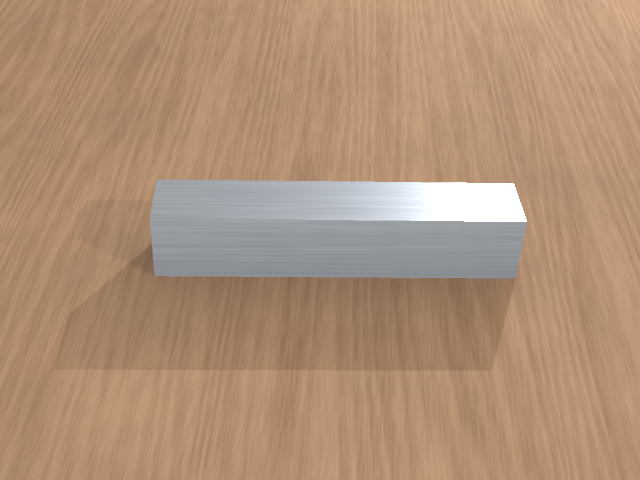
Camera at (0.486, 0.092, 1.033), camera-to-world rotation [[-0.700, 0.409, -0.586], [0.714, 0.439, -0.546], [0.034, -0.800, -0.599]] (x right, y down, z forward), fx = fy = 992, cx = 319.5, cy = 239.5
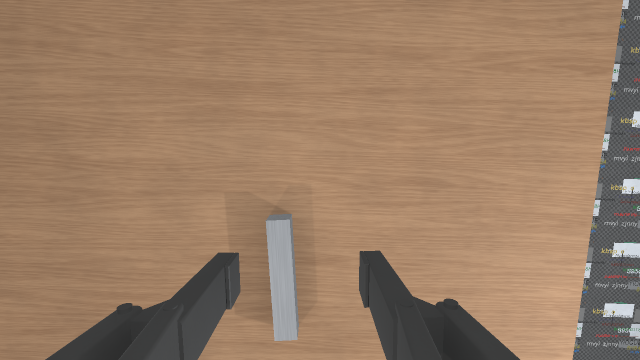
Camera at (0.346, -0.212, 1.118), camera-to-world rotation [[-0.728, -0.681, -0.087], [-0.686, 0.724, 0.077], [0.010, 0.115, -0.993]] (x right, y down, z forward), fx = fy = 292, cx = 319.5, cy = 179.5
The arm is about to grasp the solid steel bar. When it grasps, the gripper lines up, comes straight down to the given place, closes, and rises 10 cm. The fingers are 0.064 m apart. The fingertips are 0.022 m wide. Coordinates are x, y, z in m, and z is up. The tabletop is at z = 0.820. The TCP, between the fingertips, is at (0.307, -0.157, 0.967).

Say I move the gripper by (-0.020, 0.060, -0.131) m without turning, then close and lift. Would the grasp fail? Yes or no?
No

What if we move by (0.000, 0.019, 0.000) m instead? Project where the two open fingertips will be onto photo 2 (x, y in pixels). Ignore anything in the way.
(217, 296) and (335, 294)

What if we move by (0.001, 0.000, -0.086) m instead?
(266, 227) and (343, 226)

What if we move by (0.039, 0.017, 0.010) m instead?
(152, 254) and (281, 253)

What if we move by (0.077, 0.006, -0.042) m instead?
(162, 173) and (260, 172)

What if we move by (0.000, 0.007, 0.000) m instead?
(231, 281) and (350, 279)

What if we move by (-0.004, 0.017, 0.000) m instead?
(225, 299) and (343, 297)

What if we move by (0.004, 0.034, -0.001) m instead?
(193, 310) and (310, 308)

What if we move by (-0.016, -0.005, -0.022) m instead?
(273, 268) and (377, 266)
